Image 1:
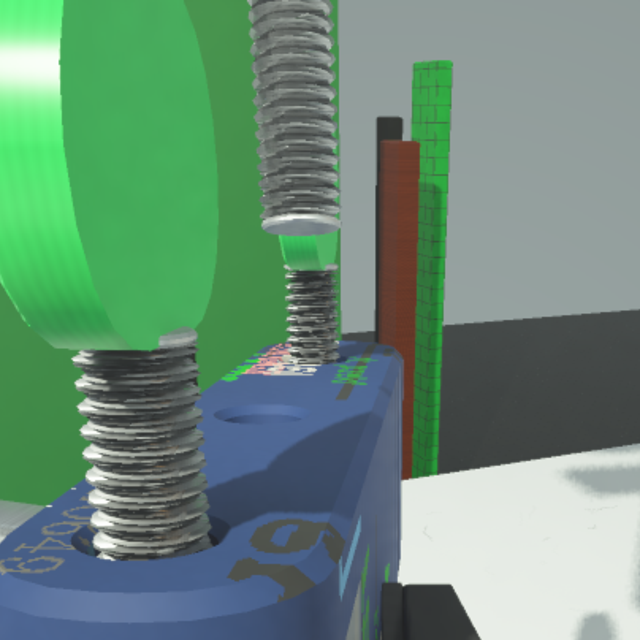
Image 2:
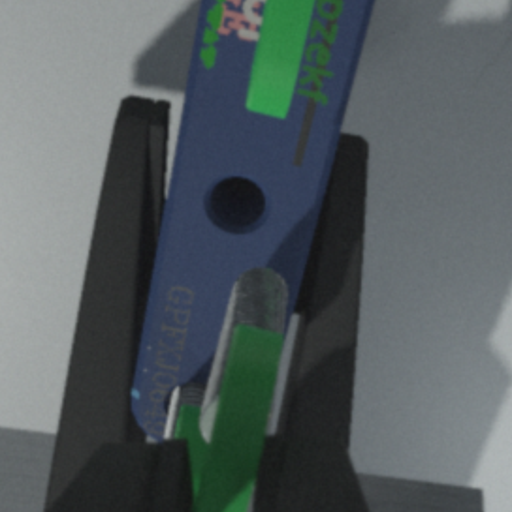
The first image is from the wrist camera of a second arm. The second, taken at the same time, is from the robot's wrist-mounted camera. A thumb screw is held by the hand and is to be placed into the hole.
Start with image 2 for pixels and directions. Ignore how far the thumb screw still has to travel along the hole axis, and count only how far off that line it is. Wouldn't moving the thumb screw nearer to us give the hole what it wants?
Yes
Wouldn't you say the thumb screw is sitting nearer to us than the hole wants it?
No
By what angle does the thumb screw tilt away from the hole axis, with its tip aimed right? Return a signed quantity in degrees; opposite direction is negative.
2
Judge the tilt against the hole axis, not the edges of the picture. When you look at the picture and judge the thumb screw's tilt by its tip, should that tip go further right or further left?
The tip should go further left.
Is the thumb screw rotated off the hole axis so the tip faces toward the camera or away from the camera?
Away
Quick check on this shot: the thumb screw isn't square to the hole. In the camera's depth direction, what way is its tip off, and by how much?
Away from the camera, 11°
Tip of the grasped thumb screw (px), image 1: x=301, y=229
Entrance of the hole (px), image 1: x=263, y=413
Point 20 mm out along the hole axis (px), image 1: x=251, y=142
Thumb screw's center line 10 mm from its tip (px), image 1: x=294, y=81
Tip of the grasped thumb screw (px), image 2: x=260, y=291
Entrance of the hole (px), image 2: x=237, y=204
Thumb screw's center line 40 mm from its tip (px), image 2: x=228, y=462
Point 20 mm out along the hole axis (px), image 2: x=225, y=290
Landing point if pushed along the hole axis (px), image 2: x=266, y=231
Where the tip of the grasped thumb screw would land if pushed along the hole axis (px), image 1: x=306, y=421
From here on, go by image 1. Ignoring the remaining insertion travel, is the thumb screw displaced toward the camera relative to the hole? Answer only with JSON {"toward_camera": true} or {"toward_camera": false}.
{"toward_camera": true}
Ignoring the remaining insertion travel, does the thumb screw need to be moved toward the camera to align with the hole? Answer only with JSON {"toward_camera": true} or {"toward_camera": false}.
{"toward_camera": false}
